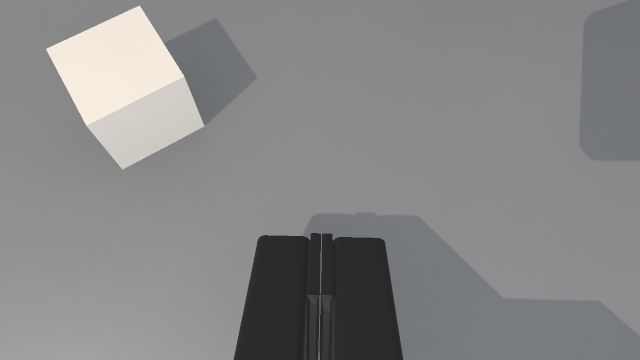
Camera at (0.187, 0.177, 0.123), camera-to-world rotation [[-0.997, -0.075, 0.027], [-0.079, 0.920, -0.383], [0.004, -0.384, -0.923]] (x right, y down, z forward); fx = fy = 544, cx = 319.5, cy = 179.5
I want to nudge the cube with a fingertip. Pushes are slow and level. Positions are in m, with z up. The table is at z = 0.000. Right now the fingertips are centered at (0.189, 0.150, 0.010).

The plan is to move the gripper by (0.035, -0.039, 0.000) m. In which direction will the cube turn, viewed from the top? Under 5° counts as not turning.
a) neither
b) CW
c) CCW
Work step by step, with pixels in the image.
The push goes from (320, 268) to (189, 96).
In the image, it goes mostly up.
The center of mass is at (130, 90).
The push's line passes right of the center of mass.
Pushing up, right of the center of mass, turns it counterclockwise.
Answer: c
